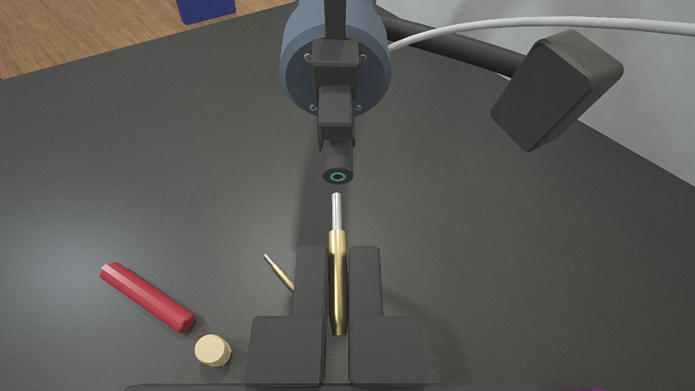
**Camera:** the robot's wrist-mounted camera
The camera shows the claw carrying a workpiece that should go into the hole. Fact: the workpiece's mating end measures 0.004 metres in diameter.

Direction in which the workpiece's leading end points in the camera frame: [-0.04, -0.87, 0.48]
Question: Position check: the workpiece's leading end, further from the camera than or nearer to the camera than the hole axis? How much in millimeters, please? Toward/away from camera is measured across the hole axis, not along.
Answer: Nearer, 3.8 mm
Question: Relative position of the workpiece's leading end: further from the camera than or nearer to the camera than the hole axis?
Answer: Nearer
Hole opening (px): [337, 176]
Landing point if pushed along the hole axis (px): [336, 172]
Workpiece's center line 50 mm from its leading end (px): [339, 319]
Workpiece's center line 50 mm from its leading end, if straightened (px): [336, 319]
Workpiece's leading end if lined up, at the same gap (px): [337, 198]
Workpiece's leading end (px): [336, 193]
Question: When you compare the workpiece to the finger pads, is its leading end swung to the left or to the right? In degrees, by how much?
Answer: Left, 2 deg
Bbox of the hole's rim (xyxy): [332, 174, 342, 179]
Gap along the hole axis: 11.2 mm
